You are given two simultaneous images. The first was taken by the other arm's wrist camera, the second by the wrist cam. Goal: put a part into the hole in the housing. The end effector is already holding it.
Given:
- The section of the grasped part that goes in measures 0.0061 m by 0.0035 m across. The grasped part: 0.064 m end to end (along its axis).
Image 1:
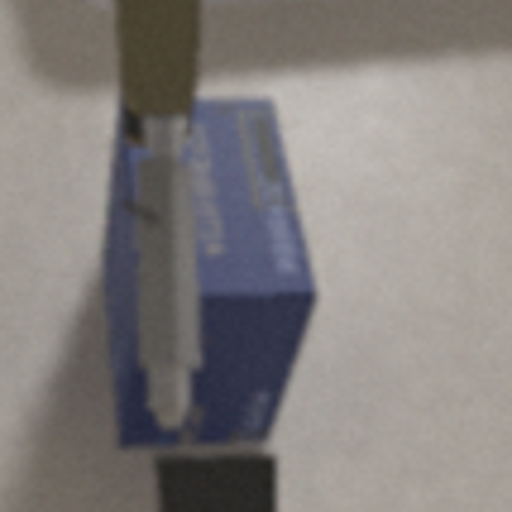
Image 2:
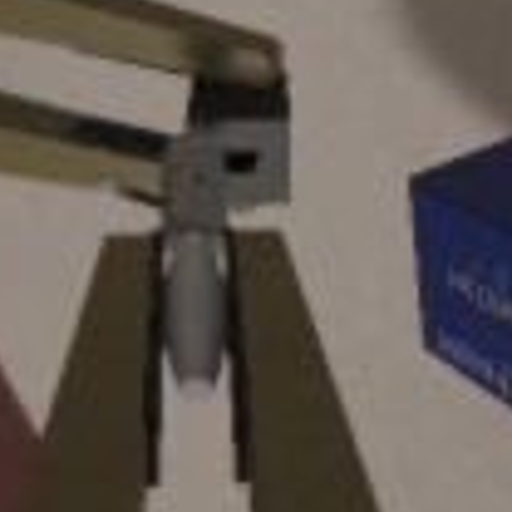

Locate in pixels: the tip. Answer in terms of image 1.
(171, 427)

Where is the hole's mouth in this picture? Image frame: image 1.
(212, 455)

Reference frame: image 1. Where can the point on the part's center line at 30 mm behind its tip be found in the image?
(166, 184)

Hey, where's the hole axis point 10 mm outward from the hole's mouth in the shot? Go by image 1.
(209, 375)

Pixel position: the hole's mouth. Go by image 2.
(238, 163)

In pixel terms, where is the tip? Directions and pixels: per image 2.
(192, 141)

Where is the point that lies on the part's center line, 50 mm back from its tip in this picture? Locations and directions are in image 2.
(194, 316)

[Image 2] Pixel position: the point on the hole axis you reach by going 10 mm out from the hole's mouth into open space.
(236, 190)

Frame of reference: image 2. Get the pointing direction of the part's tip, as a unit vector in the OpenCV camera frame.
[-0.06, -0.24, 0.97]

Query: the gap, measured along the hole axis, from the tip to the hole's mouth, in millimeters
3.8 mm

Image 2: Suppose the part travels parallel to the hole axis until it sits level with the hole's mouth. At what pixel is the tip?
(193, 131)

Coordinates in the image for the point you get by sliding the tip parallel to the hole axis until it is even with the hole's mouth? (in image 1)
(172, 459)

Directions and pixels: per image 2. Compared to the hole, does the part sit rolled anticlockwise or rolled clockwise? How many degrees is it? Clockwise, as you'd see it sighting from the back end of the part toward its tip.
Can't tell exactly from this view: somewhere between 26° clockwise and 5° anticlockwise. I'd look again from closer, or from another side.

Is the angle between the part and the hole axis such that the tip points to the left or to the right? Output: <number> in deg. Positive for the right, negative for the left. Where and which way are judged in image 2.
-3

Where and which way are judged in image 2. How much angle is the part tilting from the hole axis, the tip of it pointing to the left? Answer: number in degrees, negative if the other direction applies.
3

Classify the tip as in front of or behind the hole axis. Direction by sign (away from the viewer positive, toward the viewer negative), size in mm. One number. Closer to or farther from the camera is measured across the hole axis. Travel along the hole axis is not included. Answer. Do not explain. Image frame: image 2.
-4.7

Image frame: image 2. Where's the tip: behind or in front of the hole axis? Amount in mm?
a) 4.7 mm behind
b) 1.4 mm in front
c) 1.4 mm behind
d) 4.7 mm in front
d
